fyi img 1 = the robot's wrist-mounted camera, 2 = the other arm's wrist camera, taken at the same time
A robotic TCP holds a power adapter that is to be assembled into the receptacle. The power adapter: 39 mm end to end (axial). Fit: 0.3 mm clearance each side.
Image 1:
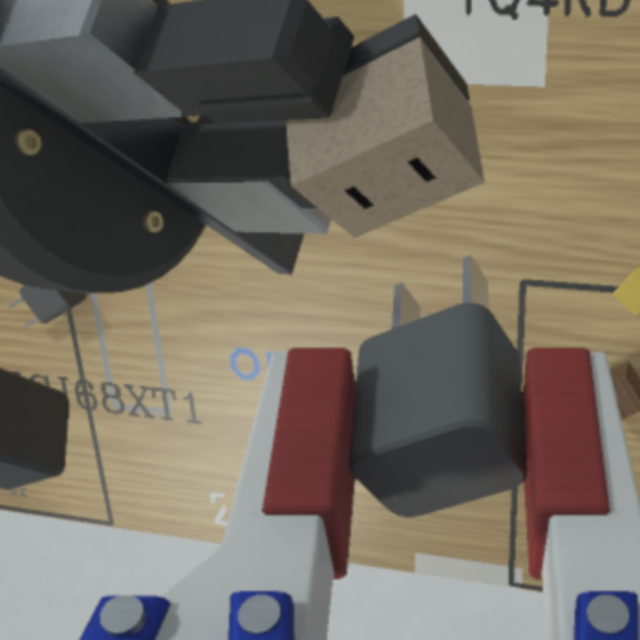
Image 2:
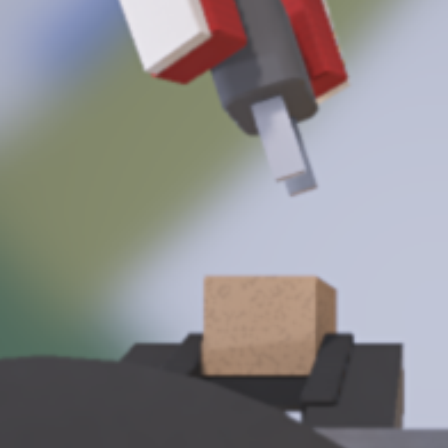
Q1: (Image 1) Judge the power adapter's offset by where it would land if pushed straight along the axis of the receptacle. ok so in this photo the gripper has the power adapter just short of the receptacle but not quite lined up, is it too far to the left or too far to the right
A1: too far to the right

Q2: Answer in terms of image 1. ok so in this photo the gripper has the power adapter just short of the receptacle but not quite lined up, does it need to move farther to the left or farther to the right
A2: farther to the left

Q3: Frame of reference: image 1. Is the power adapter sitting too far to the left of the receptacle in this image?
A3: No

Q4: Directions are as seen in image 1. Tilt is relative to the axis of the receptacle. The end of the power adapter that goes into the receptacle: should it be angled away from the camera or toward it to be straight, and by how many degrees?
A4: Toward the camera, 17°

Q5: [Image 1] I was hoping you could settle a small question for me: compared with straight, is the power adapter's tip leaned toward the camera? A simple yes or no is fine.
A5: No

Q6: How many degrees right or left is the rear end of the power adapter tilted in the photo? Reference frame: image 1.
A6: 7° left.

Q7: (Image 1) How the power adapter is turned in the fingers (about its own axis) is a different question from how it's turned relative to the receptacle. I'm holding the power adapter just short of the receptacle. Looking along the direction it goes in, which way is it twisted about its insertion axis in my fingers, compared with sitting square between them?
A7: Counterclockwise

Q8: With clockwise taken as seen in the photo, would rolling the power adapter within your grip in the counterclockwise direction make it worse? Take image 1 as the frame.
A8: Yes

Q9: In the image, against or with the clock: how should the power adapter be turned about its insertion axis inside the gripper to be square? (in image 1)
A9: with the clock
